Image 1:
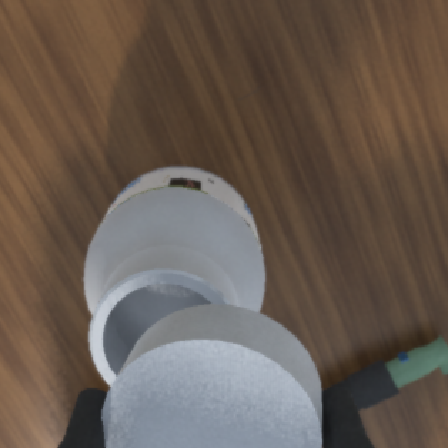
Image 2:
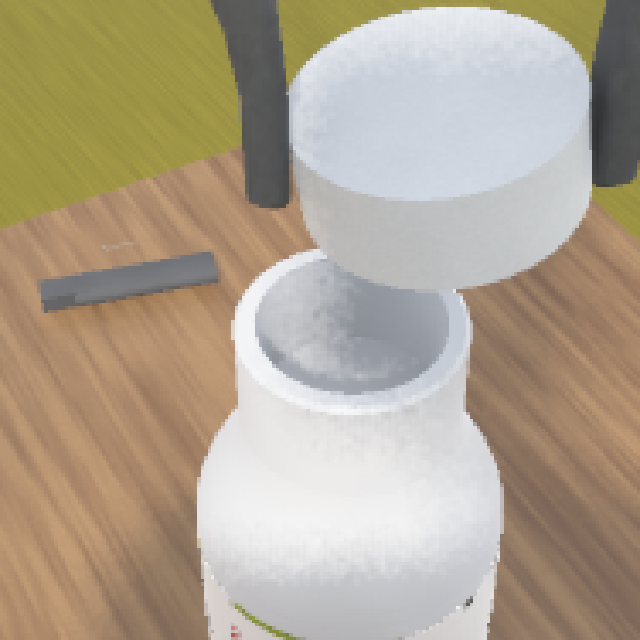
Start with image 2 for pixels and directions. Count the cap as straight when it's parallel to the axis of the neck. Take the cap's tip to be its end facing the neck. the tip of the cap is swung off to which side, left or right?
right

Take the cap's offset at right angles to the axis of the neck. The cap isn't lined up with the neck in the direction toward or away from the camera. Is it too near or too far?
Too far

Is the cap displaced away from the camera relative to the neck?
Yes

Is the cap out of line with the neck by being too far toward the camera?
No

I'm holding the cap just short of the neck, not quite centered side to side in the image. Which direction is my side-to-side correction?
Leftward.

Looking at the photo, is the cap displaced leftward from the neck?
No

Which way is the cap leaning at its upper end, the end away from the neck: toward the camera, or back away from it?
Toward the camera

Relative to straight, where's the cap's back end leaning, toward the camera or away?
It's leaning toward the camera.
